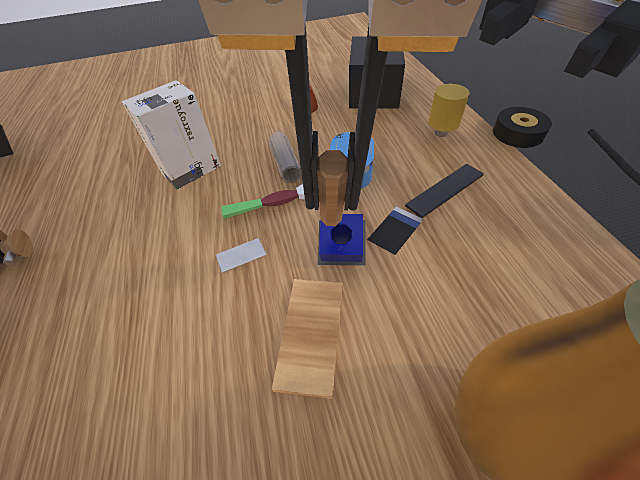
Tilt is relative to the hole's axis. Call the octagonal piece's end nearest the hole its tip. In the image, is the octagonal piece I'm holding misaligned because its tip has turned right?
No
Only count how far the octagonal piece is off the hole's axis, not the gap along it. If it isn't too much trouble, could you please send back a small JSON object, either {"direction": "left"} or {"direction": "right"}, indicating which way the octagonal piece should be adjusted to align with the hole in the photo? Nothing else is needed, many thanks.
{"direction": "right"}
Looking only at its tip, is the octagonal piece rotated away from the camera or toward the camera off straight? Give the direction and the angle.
Away from the camera, 2°
